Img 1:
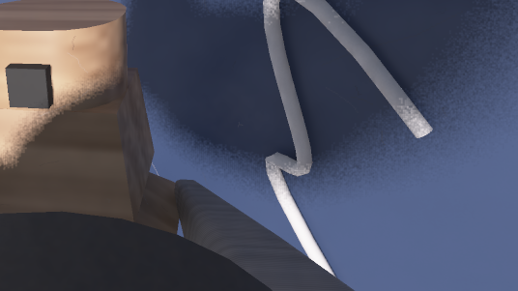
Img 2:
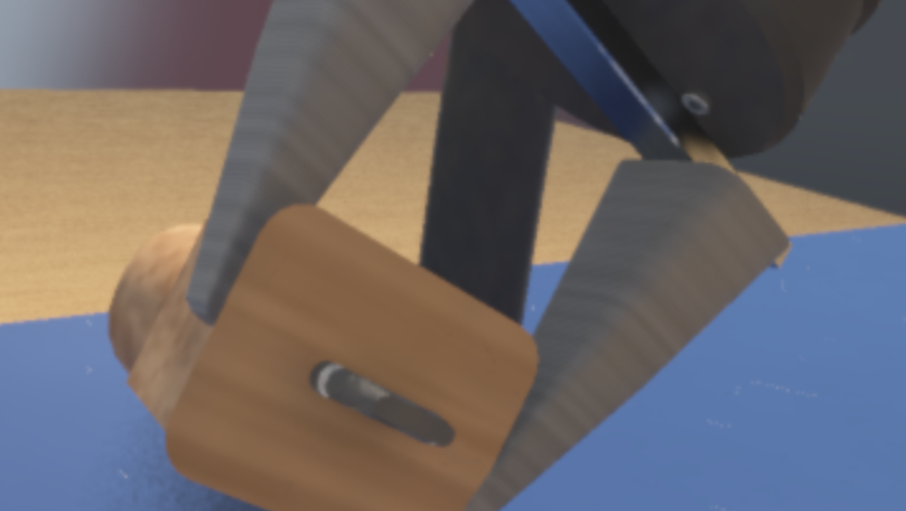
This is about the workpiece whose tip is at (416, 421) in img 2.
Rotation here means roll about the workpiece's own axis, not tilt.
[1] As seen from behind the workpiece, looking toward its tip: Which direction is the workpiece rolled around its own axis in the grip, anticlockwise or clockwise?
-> Clockwise
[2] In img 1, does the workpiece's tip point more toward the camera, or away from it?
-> Away
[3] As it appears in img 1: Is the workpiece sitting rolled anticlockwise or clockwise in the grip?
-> Clockwise
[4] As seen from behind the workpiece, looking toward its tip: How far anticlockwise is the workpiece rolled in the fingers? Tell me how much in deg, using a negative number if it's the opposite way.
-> -12.2
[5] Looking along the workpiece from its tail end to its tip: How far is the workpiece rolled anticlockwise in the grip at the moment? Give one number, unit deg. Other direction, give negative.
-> -12.2
